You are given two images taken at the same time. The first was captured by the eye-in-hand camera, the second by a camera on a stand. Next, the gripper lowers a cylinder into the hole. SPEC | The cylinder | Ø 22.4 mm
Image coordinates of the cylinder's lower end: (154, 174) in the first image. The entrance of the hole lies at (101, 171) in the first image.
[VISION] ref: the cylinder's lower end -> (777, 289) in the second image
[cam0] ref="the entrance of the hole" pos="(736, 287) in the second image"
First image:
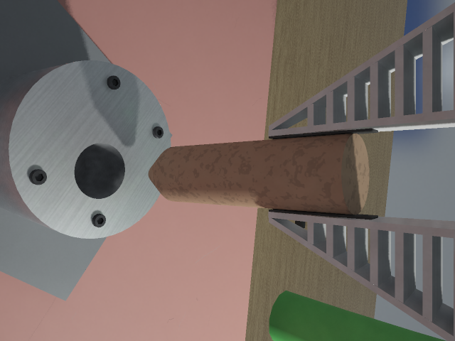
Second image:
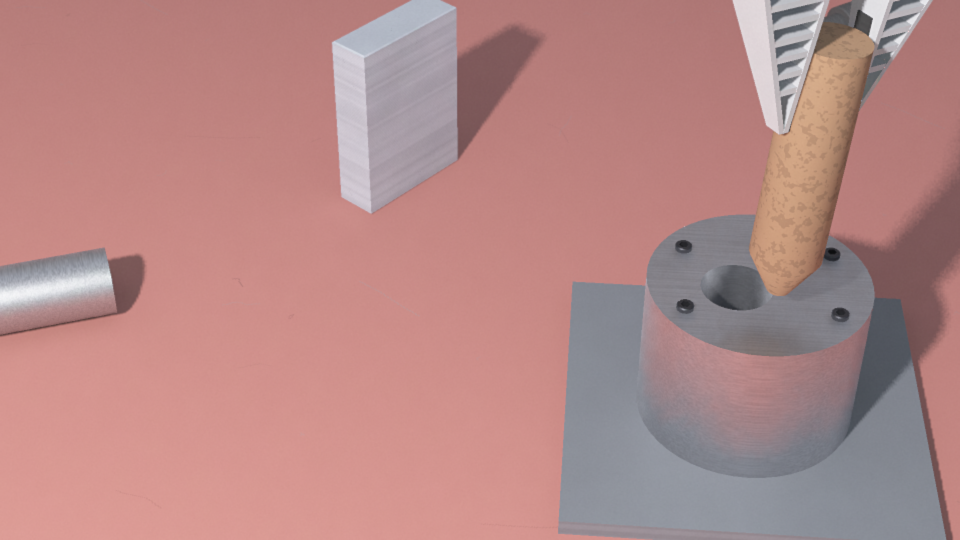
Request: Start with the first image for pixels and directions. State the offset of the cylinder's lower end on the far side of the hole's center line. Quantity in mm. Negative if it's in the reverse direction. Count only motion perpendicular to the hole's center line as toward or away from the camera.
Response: +18.2

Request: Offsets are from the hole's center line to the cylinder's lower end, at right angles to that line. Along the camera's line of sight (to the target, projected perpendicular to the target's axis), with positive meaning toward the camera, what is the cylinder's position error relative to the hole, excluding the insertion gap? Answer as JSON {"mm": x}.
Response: {"mm": -18.2}

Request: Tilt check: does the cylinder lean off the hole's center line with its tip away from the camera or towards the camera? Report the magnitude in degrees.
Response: Away, 1°
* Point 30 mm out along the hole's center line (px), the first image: (147, 178)
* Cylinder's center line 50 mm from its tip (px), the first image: (249, 174)
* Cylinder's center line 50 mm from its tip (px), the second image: (809, 150)
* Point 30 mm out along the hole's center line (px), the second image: (746, 211)
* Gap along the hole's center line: 11.9 mm
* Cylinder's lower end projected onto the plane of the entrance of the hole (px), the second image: (773, 319)
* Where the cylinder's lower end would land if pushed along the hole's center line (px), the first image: (137, 171)

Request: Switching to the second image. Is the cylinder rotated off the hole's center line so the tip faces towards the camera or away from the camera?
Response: Towards

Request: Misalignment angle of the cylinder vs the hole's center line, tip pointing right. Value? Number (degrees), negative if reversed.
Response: -3
